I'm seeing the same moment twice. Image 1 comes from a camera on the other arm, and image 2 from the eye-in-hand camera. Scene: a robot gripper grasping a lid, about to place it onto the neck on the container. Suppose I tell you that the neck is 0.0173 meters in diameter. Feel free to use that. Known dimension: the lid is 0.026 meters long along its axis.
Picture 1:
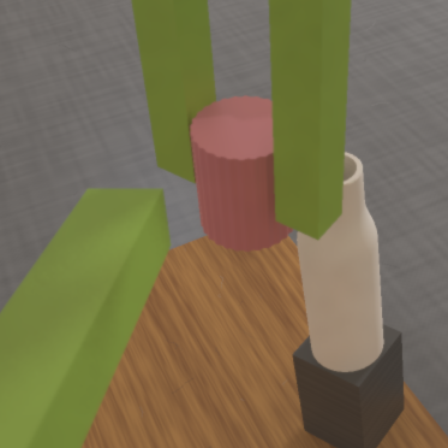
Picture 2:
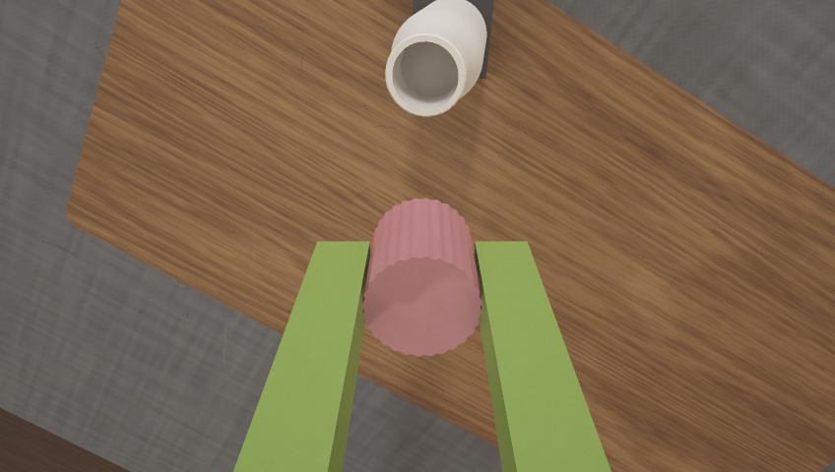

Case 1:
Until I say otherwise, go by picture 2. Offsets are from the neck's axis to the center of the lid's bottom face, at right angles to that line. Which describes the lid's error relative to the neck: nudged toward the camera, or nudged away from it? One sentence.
It's nudged away from the camera.

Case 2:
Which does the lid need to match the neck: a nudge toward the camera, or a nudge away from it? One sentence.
It needs a nudge toward the camera.

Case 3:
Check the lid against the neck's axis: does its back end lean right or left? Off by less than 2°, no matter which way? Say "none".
right
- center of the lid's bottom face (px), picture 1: (249, 217)
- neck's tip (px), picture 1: (330, 168)
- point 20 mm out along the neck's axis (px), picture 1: (324, 104)
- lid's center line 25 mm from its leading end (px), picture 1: (244, 130)
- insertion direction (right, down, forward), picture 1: [0.04, 0.79, 0.61]
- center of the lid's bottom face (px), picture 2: (422, 243)
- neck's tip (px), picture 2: (425, 76)
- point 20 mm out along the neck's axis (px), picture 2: (412, 97)
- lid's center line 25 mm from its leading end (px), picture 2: (422, 305)
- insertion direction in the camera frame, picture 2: [0.12, -0.45, 0.88]
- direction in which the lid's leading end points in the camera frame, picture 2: [0.00, -0.46, 0.89]
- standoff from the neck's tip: 9 mm
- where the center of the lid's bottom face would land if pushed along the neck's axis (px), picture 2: (427, 225)
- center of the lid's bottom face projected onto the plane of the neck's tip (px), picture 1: (254, 247)
